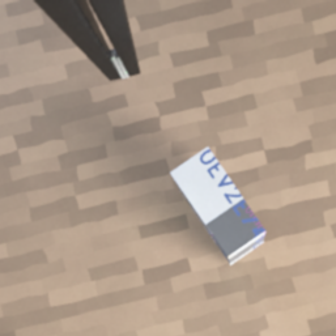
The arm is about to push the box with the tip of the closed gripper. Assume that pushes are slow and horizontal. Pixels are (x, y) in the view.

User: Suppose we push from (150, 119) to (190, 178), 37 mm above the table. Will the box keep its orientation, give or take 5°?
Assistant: Yes
